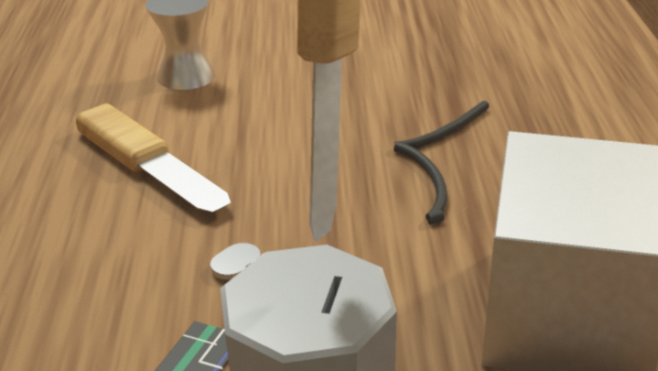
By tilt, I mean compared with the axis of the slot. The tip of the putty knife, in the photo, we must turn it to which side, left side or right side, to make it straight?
right
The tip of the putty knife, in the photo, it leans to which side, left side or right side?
left
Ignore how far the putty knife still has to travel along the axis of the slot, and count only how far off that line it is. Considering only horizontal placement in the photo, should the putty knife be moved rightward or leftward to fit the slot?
It should be moved rightward.
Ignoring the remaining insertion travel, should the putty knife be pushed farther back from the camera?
No.
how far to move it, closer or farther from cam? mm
closer, 6.7 mm
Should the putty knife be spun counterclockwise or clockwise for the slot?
Counterclockwise
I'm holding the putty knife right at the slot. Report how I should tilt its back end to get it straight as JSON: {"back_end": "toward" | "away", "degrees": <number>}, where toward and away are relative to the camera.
{"back_end": "toward", "degrees": 12}
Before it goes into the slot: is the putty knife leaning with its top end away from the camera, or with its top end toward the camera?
away
